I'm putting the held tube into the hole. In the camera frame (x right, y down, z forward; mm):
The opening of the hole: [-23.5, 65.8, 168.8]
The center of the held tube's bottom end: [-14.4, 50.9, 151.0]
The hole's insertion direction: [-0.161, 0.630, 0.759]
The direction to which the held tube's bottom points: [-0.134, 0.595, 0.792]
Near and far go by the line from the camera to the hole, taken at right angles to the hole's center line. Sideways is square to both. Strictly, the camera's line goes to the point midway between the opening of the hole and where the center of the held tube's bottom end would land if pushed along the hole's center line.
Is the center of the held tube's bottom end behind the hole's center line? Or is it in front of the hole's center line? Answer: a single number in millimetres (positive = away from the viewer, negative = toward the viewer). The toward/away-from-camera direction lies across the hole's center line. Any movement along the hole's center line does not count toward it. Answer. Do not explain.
1
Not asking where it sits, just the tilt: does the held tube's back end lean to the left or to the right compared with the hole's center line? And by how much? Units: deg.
Left, 1°
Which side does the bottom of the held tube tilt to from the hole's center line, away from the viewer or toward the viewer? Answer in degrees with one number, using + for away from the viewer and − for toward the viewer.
3
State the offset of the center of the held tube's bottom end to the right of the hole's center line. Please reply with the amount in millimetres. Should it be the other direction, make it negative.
5
